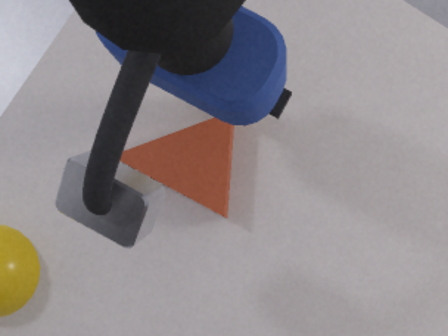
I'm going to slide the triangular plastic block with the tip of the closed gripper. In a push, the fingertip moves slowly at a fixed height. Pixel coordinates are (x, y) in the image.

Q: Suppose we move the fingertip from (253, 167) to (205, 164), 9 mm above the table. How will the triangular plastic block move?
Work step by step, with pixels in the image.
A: In the image, it goes mostly left.
The center of mass is at (191, 163).
The push's line passes through the center of mass.
Pushing left, through the center of mass, slides it with almost no turn.
Answer: It slides along with almost no turn.
